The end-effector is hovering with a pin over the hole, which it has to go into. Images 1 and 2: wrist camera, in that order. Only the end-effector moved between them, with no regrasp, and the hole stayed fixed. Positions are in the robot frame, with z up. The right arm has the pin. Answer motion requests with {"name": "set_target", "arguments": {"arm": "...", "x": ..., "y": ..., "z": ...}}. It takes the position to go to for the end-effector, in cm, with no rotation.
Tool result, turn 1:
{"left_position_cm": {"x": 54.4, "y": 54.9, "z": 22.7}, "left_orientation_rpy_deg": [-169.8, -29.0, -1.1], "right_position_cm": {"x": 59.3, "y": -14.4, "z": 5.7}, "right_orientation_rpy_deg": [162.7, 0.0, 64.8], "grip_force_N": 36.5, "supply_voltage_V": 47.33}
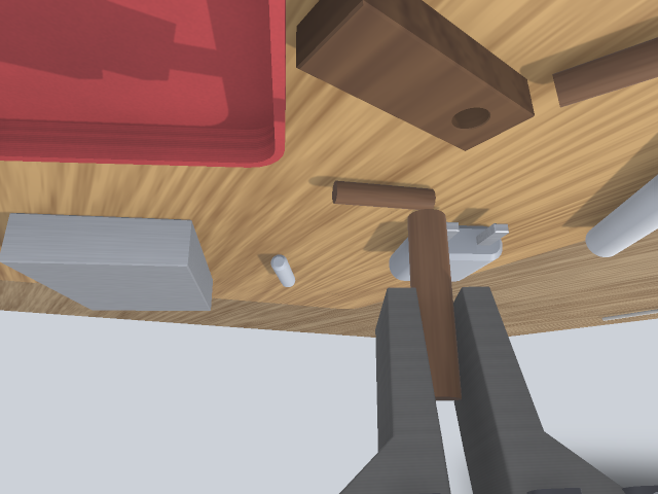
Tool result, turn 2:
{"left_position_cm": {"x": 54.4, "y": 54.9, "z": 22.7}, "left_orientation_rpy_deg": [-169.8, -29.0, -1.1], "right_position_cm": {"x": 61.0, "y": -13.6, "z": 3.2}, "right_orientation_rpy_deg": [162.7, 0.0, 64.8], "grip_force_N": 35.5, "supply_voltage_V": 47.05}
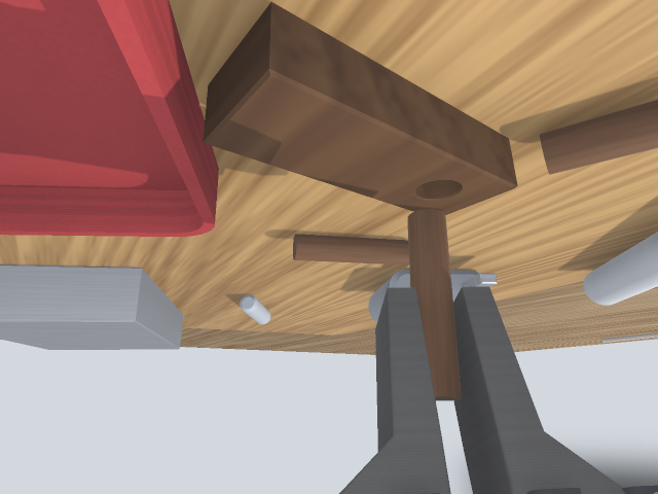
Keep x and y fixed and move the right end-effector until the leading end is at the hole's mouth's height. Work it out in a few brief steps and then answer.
Now at {"x": 61.0, "y": -13.6, "z": 3.2}
Move by {"x": 0.0, "y": 0.0, "z": -0.1}
x: 61.0 + 0.0 = 61.0
y: -13.6 + 0.0 = -13.6
z: 3.2 - 0.1 = 3.1
Answer: {"name": "set_target", "arguments": {"arm": "right", "x": 61.0, "y": -13.6, "z": 3.1}}
